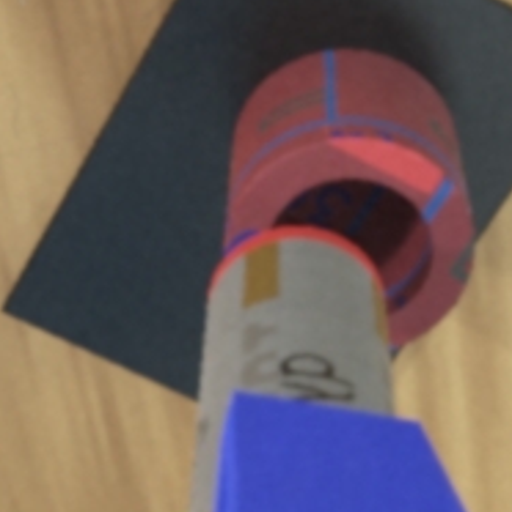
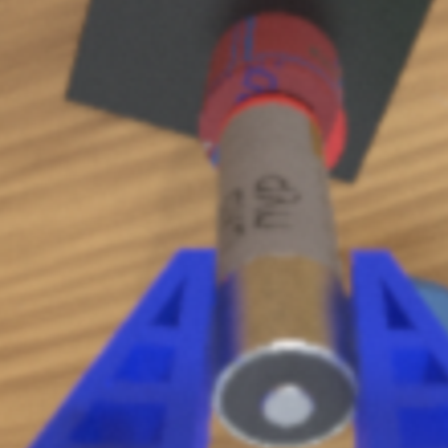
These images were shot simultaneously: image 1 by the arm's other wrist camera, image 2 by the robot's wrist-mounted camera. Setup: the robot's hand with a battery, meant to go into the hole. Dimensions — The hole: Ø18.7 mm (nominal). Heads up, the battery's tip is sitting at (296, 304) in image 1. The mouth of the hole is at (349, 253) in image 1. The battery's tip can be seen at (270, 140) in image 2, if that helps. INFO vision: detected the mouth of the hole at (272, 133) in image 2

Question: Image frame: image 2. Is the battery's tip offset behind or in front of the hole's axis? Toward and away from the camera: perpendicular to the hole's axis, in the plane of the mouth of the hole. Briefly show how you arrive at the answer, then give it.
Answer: Image 2: leading end at (270, 140), hole at (272, 133)
Image 1: leading end at (296, 304), hole at (349, 253)
Let g be the gap along the axis, d the offset away from image 2's camera, and s the offset to the right in image 2
s ≈ -0.4 mm
In image 2 it looks 1.2 mm out along the axis: 0.49 g + 0.87 d = 1.2
In image 1 it looks -5.8 mm across the axis (right is positive): 0.96 d + 0.28 s = -5.8
Solving: g = 13.0 mm, d = -5.9 mm
Answer: in front

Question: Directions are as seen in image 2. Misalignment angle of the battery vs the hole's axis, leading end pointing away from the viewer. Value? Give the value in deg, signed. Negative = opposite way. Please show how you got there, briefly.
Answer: Leading end at (270, 140)
50 mm back along its center line: (281, 323)
If it were straight, that would be at (263, 323)
The difference has a component of 1.1 px toward the viewer
At about 5.63 px/mm, that's 1.1 / 5.63 = 0.2 mm
Its rear end leans asin(0.2 / 50) = 0° that way
Answer: 0

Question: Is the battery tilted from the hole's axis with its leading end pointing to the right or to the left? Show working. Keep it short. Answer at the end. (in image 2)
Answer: Leading end at (270, 140)
50 mm back along its center line: (281, 323)
If it were straight, that would be at (263, 323)
The difference has a component of 18.4 px to the right
At about 7.44 px/mm, that's 18.4 / 7.44 = 2.5 mm
Its rear end leans asin(2.5 / 50) = 3° that way, so its leading end points to the left
Answer: left
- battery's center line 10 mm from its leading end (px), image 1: (296, 350)
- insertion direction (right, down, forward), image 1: [0.01, -0.48, 0.88]
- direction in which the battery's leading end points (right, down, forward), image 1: [0.00, -0.44, 0.90]
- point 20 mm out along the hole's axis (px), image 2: (270, 189)
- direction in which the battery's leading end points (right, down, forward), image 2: [-0.04, -0.48, 0.88]
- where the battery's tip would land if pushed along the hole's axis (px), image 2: (271, 105)
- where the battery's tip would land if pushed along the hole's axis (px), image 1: (297, 245)

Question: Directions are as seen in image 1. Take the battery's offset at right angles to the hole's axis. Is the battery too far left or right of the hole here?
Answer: left

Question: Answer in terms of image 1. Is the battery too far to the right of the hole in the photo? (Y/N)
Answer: N
